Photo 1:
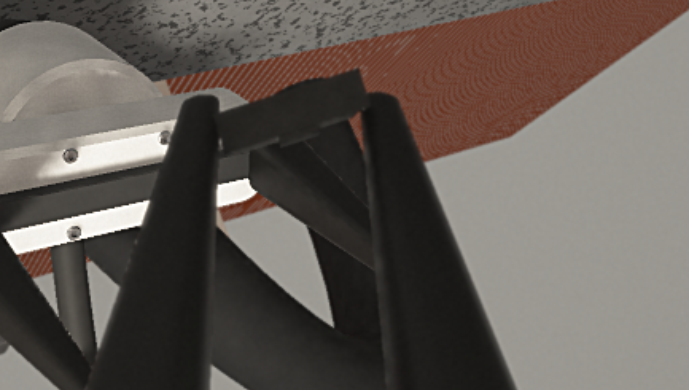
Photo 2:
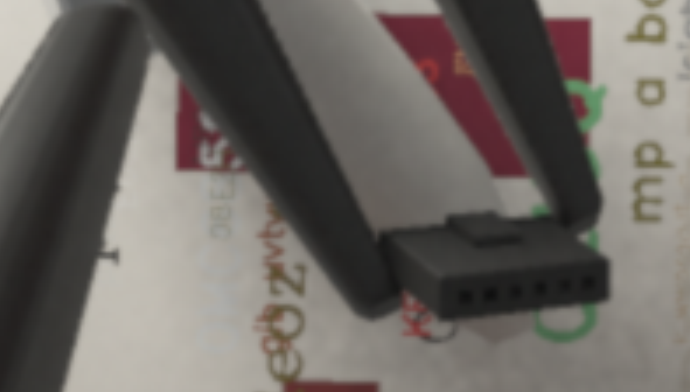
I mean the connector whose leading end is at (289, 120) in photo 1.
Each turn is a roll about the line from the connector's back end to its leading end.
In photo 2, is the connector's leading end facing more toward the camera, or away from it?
toward

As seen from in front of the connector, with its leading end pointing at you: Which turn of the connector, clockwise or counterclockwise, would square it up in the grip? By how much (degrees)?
17 degrees counterclockwise
